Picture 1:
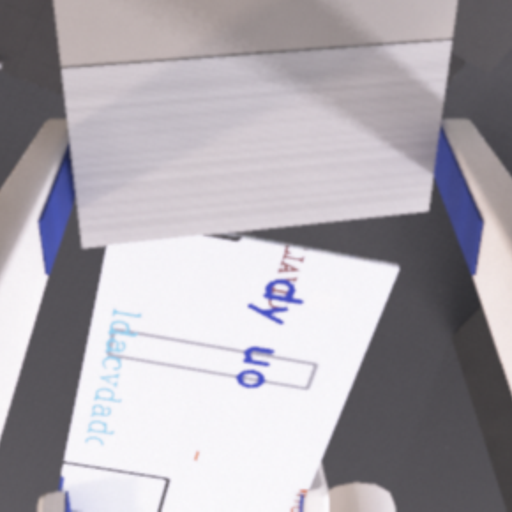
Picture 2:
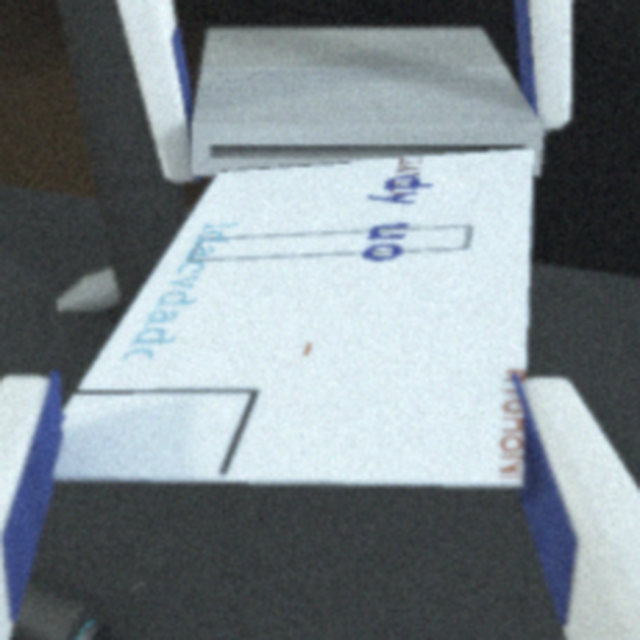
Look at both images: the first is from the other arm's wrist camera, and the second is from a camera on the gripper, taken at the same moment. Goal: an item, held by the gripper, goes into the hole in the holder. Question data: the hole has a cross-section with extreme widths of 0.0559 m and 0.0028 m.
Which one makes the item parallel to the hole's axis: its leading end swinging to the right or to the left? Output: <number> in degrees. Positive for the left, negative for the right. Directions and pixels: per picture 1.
12.7
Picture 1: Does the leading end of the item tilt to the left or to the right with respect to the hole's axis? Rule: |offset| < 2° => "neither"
right
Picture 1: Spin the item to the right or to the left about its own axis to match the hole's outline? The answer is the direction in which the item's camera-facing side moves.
right
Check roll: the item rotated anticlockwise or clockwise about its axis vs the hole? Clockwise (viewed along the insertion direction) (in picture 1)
anticlockwise
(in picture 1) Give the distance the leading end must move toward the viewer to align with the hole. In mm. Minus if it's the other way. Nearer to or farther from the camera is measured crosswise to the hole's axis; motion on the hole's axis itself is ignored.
-0.5
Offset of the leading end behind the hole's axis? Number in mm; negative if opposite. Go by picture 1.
-0.5
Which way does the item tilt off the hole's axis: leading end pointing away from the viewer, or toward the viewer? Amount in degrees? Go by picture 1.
away, 1.5°
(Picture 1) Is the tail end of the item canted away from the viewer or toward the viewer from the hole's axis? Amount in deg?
toward, 1.5°
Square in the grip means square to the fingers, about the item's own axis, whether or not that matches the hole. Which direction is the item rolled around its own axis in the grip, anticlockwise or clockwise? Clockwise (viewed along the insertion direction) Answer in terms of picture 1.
anticlockwise
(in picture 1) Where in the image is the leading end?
(258, 239)
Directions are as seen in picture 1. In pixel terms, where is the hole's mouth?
(257, 211)
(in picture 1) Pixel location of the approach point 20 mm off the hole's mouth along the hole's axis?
(256, 292)
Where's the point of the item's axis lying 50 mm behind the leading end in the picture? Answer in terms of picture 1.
(204, 419)
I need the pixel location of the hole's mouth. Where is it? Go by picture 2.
(366, 152)
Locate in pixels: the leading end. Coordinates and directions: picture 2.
(371, 162)
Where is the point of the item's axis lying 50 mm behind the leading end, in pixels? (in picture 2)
(318, 307)
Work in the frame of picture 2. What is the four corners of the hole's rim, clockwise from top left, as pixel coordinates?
(208, 144), (525, 144), (524, 159), (209, 159)
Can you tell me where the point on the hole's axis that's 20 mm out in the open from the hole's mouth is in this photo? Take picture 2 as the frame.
(376, 198)
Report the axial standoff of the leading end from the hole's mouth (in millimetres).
6.0 mm
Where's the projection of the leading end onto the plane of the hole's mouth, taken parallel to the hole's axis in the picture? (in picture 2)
(368, 148)
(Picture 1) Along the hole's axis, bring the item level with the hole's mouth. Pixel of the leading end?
(259, 213)
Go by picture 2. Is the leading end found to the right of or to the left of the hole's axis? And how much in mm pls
right, 0.4 mm
